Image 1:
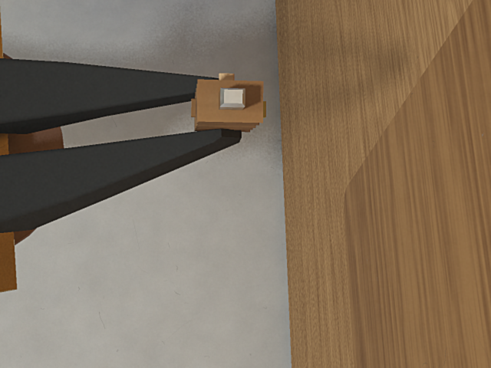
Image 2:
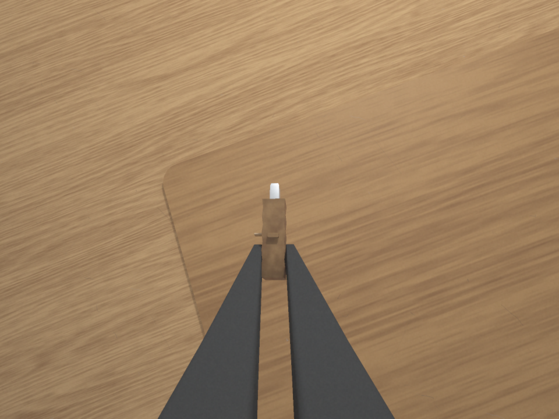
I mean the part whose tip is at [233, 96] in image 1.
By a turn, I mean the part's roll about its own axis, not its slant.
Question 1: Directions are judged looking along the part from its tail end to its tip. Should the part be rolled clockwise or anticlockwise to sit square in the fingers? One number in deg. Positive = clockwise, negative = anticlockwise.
4
